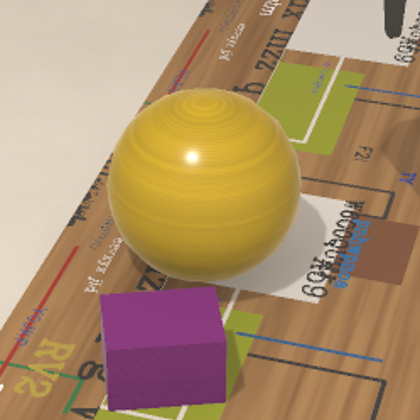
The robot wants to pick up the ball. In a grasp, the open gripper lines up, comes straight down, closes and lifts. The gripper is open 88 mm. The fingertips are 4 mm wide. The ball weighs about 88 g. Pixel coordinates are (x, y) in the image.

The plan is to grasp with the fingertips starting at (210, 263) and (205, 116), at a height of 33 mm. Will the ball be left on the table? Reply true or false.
false
